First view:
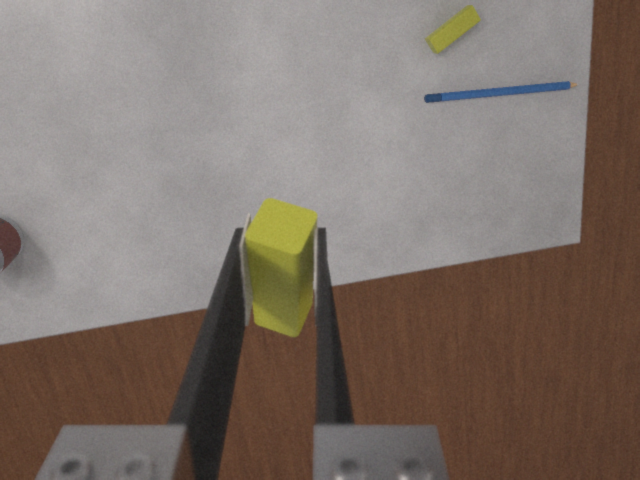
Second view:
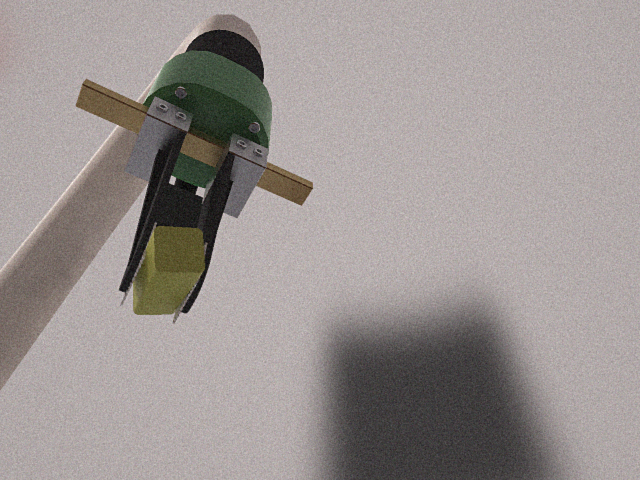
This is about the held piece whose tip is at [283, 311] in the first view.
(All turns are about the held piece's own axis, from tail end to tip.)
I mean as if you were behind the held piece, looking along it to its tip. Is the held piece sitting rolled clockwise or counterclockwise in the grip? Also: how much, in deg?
19.8° clockwise

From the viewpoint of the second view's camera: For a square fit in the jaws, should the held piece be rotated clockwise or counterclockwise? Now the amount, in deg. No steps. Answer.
19.8° clockwise

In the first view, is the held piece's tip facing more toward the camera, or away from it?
Away
